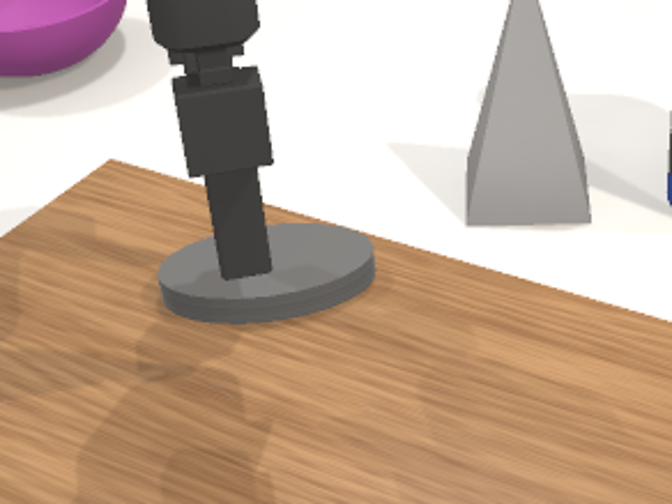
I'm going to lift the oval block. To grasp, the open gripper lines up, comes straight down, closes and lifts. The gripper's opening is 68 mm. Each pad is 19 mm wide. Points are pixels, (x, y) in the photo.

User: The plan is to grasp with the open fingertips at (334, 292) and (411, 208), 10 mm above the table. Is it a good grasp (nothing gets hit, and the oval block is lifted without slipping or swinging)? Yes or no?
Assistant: No
